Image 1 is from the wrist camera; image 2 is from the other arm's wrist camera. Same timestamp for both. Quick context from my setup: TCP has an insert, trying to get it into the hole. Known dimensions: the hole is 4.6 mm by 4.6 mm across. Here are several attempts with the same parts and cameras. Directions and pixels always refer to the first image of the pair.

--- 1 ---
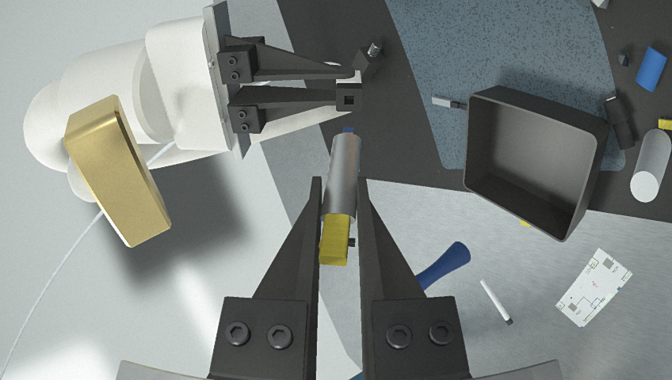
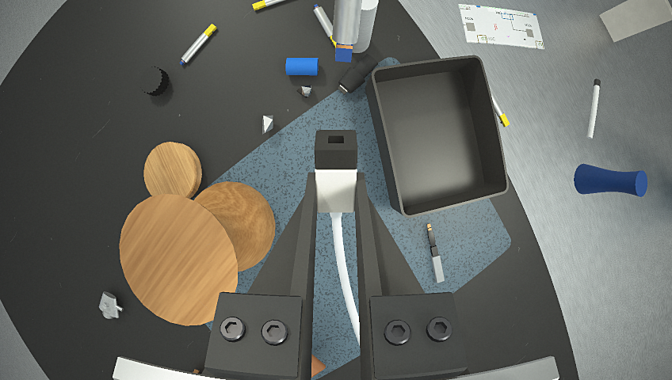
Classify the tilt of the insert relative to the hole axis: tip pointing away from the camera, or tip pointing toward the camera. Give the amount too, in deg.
4° toward

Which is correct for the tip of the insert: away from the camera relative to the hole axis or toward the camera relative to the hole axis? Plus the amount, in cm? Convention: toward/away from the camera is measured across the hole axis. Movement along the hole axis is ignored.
0.18 cm away
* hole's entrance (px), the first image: [349, 100]

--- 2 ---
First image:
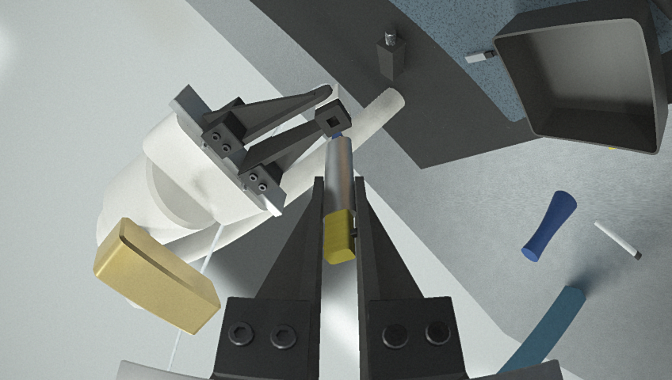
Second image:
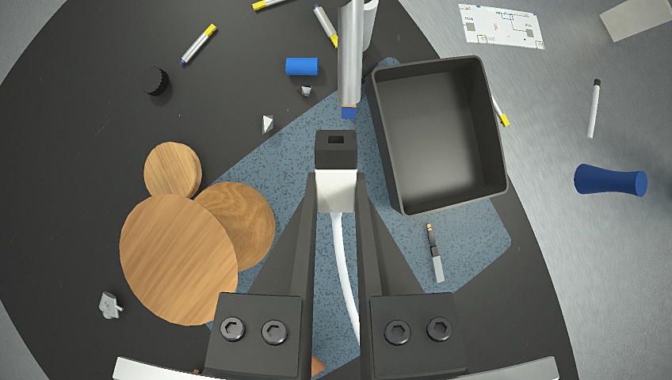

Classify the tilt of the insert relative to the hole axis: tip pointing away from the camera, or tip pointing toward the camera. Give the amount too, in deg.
0°

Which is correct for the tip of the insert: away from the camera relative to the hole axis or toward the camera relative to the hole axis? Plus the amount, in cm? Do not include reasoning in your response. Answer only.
0.28 cm away
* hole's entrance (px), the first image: [333, 121]

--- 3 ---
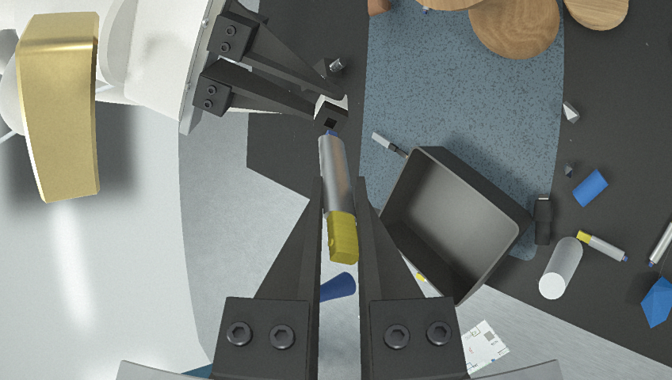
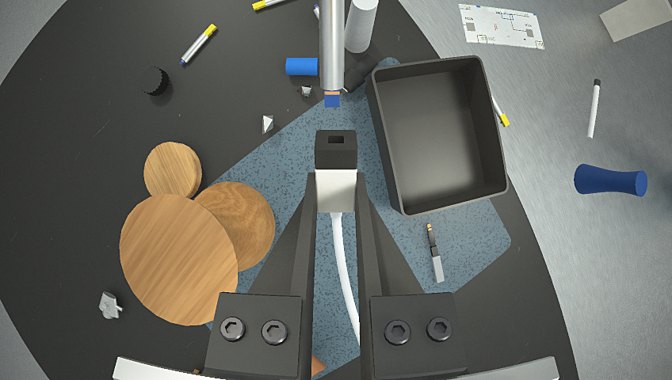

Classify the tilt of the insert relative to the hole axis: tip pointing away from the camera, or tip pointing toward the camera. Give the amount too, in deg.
2° toward

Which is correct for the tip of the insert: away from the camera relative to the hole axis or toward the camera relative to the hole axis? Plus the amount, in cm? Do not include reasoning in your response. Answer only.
0.11 cm toward
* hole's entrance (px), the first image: [330, 123]

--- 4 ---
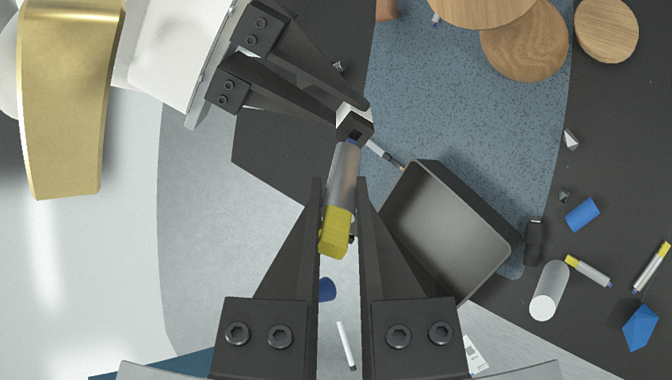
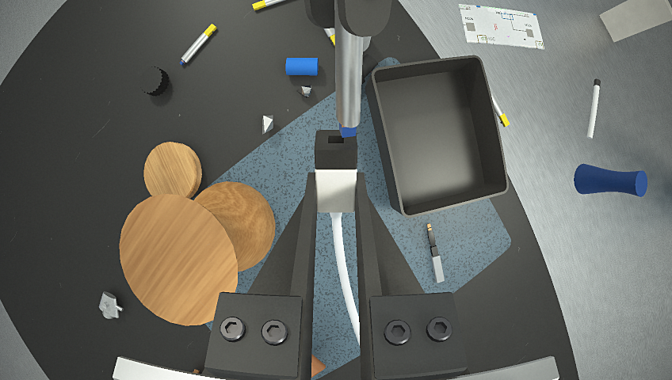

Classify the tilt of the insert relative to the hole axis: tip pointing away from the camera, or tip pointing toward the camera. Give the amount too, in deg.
6° away

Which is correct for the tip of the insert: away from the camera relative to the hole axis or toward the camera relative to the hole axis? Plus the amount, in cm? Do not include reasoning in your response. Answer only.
0.24 cm away
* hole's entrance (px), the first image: [355, 135]

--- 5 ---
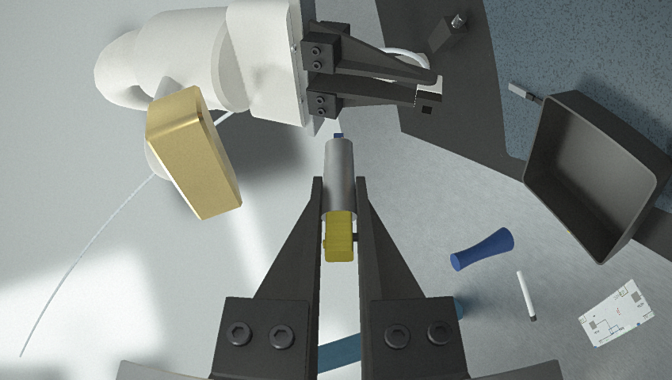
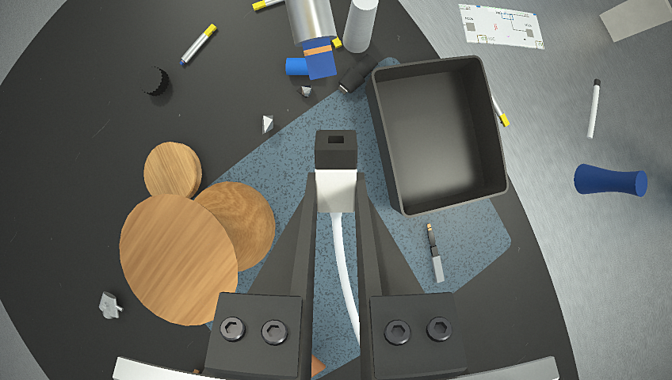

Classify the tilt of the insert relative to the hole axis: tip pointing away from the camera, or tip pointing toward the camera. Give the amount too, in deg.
14° away
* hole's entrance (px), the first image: [426, 109]

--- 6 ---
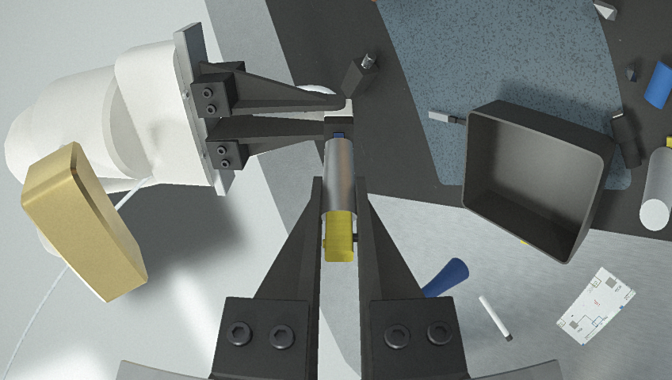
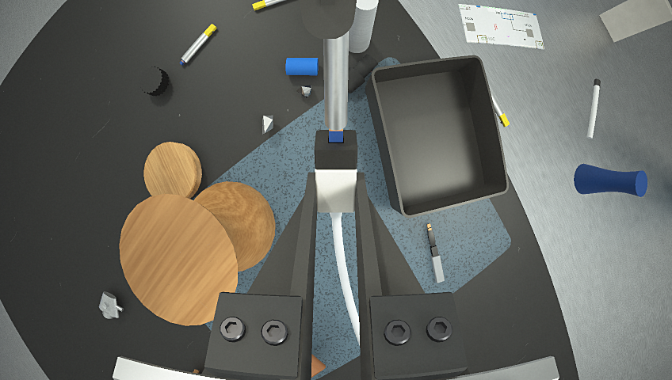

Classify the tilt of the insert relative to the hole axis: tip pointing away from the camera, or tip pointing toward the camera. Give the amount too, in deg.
0°

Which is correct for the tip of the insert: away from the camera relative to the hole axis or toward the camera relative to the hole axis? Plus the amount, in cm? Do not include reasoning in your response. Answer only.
0.00 cm
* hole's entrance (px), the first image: [338, 136]
